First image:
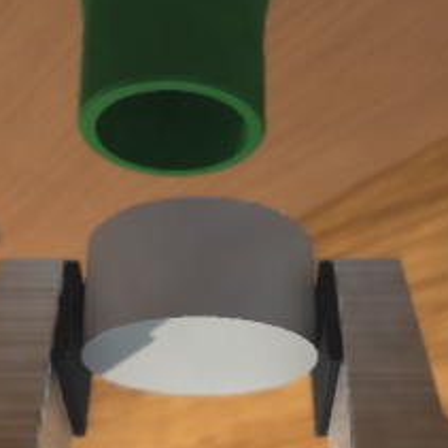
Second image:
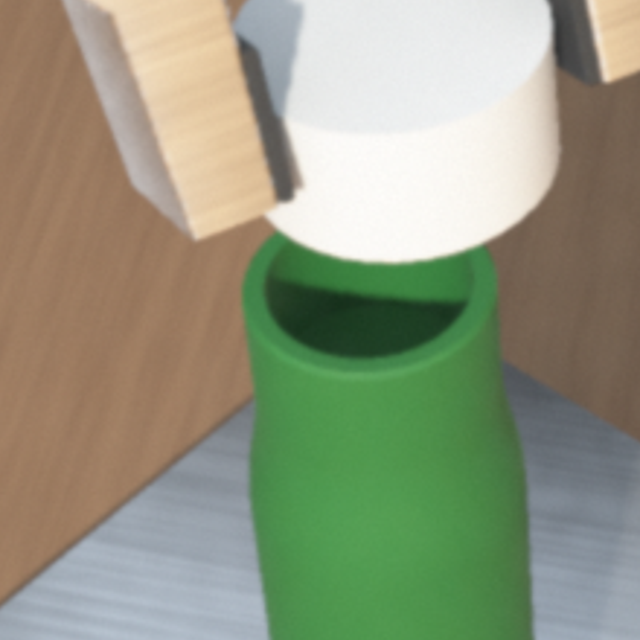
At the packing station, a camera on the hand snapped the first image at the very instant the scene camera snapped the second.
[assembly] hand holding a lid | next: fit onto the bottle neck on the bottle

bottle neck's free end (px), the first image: (172, 133)
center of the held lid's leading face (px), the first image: (200, 252)
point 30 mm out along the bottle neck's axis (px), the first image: (168, 333)
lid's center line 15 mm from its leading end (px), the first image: (200, 353)
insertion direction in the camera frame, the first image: [0.00, -0.96, 0.29]
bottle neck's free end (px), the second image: (368, 282)
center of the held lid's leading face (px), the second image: (403, 159)
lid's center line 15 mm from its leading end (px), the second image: (390, 41)
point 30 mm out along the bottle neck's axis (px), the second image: (348, 67)
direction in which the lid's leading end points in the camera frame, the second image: [0.11, 0.73, 0.68]
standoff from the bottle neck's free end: 17.4 mm
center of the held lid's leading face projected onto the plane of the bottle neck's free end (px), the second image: (413, 280)
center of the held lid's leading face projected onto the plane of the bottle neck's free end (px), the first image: (201, 141)

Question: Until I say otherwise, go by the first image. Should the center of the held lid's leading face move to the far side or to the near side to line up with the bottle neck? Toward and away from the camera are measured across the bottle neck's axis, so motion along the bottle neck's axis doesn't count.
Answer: near side

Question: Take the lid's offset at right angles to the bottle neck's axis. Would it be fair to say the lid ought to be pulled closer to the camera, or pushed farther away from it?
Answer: pulled

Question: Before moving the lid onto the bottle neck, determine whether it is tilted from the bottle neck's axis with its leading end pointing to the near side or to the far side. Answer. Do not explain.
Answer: far side

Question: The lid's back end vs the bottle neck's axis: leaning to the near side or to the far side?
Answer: near side

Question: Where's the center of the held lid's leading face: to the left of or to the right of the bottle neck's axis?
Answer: right
